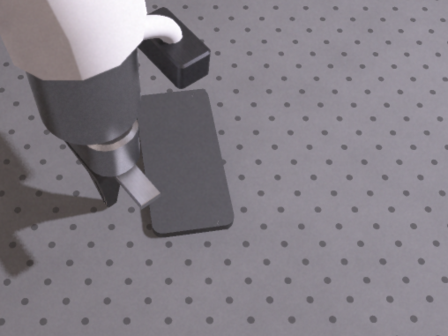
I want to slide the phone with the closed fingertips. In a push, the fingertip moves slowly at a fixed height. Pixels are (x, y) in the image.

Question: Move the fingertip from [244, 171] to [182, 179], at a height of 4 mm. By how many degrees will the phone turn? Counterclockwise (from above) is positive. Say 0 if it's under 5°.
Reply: -25
